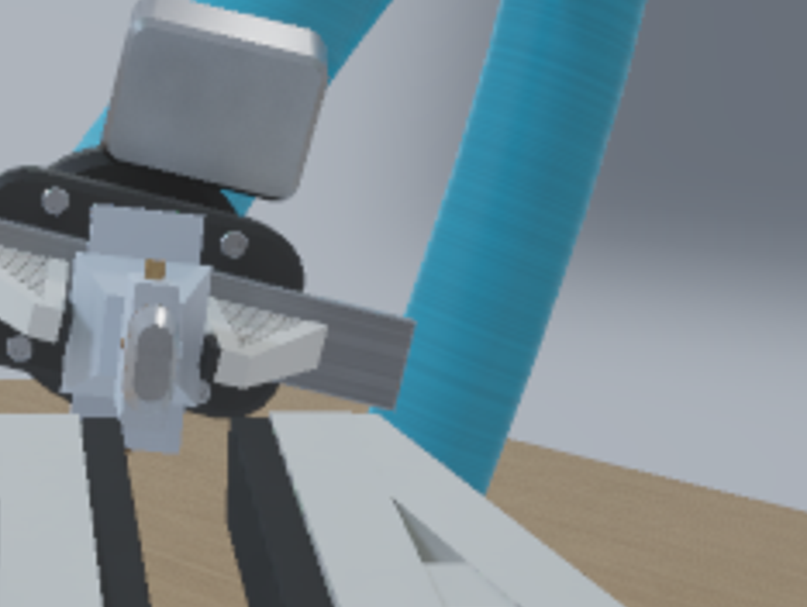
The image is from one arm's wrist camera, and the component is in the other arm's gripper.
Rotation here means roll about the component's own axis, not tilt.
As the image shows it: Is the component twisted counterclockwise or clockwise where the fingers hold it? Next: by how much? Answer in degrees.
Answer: Counterclockwise, 8°
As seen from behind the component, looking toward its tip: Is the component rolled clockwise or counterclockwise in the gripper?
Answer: Clockwise
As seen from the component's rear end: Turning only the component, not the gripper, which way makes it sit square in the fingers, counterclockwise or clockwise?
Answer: Counterclockwise
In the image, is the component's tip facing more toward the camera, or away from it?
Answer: Toward
